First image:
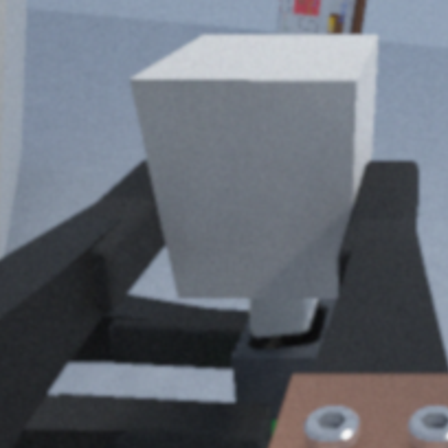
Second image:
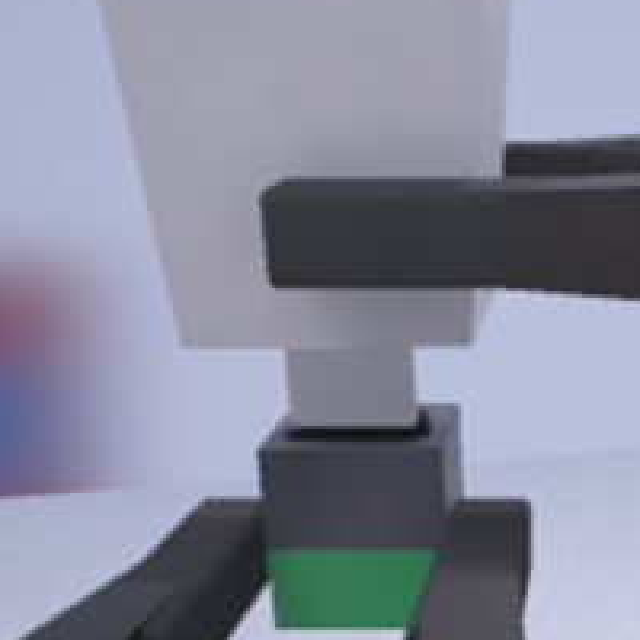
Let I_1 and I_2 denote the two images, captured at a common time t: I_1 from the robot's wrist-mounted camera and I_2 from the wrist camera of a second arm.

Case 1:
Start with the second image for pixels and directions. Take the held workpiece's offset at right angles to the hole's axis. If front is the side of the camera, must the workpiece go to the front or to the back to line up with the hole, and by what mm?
To the back, 1 mm.
